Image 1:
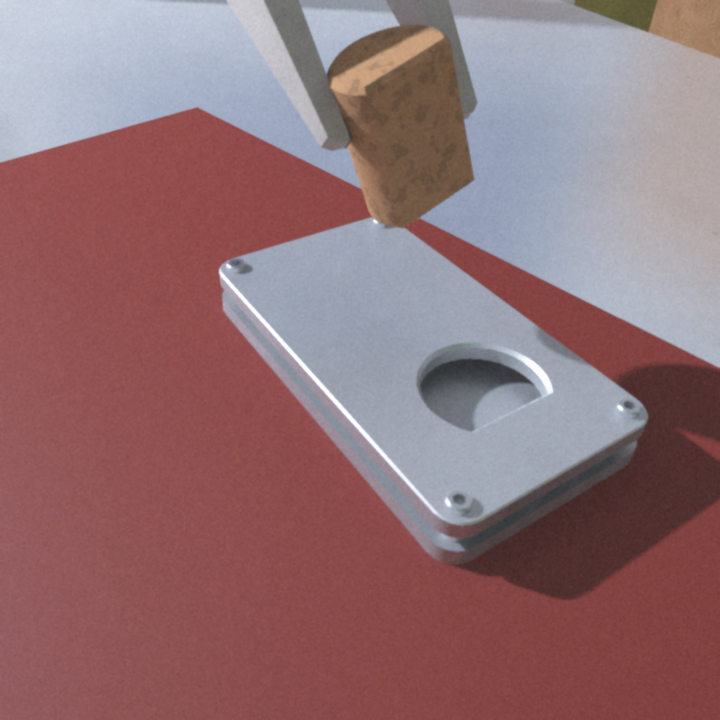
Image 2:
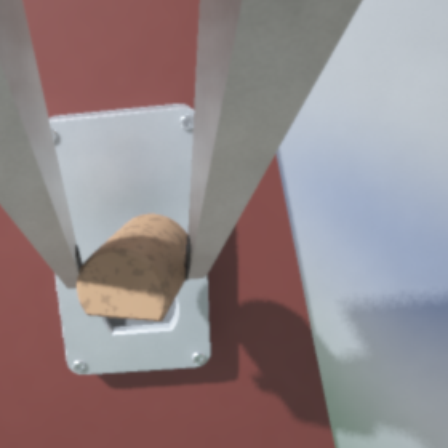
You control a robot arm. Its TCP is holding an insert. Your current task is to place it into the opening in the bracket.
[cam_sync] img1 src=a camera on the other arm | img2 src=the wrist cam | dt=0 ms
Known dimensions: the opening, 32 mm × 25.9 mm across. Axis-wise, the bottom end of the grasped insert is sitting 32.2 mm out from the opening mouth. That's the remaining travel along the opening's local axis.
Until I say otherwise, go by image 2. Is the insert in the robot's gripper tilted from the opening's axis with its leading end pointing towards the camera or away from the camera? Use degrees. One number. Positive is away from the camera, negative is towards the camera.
4

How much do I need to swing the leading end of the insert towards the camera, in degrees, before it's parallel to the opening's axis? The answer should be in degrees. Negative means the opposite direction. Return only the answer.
4

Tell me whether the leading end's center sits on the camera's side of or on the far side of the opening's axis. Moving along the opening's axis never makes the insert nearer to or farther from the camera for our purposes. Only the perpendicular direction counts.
camera's side

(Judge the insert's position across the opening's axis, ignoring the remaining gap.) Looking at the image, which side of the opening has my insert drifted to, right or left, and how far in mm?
Right, 9 mm

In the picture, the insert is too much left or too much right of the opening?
Too much right

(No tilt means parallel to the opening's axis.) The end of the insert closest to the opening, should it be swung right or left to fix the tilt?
It should be swung left.
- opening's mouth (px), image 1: [484, 385]
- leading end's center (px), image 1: [421, 195]
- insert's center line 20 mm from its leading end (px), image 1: [404, 127]
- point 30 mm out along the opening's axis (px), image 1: [505, 285]
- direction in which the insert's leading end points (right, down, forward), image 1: [0.26, 0.64, 0.72]
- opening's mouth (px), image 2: [140, 310]
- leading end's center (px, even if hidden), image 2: [154, 251]
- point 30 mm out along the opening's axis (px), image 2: [143, 348]
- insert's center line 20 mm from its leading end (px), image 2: [138, 272]
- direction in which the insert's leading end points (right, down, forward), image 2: [0.36, -0.28, 0.89]
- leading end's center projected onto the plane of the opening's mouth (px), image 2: [149, 222]
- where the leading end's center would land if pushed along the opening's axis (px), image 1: [410, 297]
